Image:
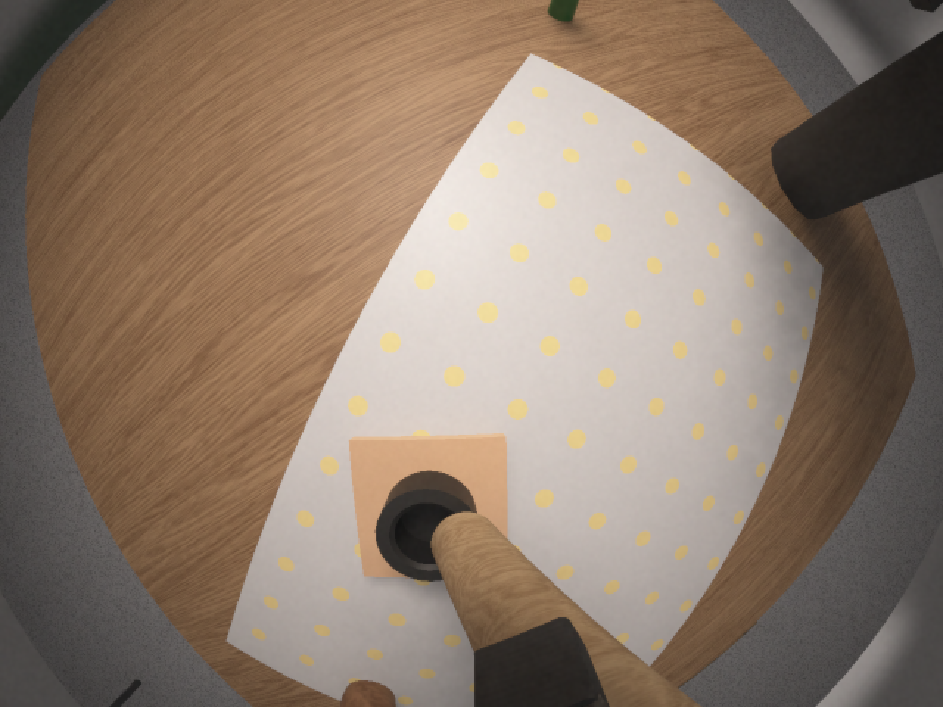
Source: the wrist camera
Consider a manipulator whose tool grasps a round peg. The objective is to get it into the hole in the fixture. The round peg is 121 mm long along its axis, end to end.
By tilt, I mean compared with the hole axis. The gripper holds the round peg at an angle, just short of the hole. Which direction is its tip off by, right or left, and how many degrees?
Left, 10 degrees
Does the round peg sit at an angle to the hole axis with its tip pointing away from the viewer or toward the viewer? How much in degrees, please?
away, 5°
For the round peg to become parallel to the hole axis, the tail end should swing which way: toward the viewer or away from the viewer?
away
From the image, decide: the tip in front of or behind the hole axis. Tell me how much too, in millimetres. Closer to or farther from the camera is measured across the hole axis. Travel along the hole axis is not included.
behind, 0.1 mm
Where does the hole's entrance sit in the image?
x=428, y=538
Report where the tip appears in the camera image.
x=463, y=541
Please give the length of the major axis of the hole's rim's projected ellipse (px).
69 px
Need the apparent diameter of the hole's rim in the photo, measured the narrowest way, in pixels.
59 px
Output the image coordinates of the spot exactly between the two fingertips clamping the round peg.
x=570, y=702
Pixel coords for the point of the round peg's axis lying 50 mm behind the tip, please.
x=503, y=599
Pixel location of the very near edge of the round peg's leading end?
x=463, y=515
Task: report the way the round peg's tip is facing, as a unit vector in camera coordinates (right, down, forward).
[-0.24, 0.12, 0.96]
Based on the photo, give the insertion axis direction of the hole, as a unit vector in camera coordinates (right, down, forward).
[-0.06, 0.03, 1.00]
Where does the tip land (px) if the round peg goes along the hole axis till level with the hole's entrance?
x=463, y=538
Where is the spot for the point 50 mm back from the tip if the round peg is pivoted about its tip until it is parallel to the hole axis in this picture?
x=471, y=614
